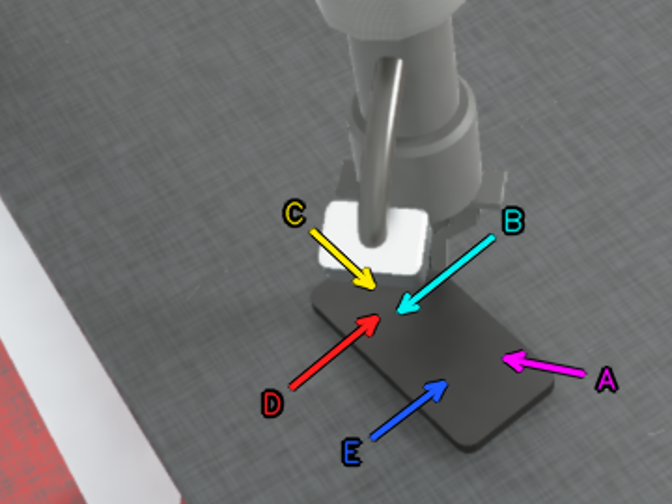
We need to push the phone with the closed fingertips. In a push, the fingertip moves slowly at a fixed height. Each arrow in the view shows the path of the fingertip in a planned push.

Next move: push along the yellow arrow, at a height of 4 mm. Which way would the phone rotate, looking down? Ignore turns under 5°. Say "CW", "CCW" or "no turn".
no turn
